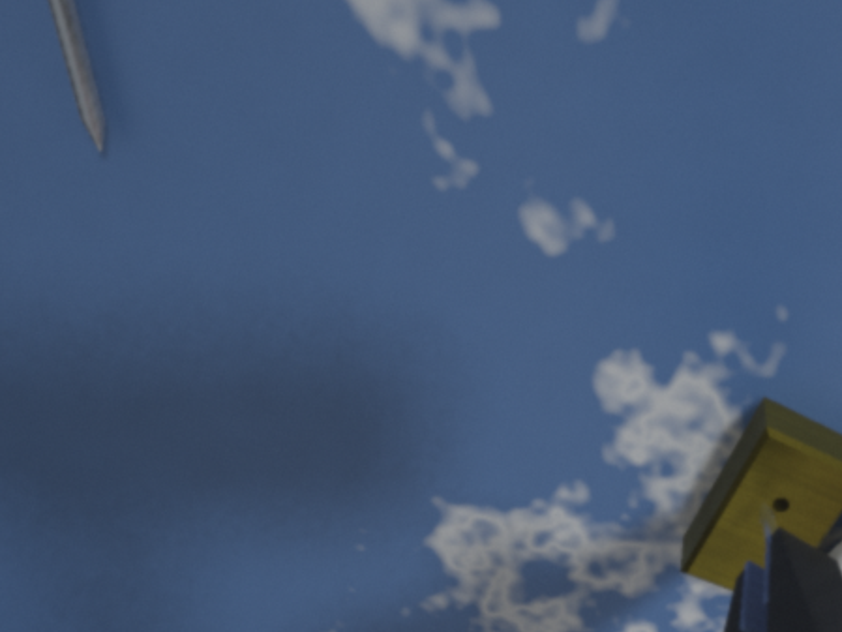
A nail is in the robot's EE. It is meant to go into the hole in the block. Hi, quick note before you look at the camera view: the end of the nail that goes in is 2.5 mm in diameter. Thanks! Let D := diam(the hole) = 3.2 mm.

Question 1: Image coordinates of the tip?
(763,502)
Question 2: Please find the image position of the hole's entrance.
(781,505)
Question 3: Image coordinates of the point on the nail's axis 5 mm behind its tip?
(767,518)
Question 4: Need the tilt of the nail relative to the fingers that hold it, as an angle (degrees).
10°
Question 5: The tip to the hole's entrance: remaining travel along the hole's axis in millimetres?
1.2 mm
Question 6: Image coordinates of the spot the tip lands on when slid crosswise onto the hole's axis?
(781,508)
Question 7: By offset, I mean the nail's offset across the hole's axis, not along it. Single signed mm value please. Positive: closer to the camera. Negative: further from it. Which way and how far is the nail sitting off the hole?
1.6
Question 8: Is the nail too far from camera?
No
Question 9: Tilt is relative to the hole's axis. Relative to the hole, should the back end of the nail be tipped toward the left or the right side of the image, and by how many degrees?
Toward the left side, 6 degrees
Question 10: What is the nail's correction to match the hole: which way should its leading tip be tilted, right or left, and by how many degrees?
Right, 6 degrees
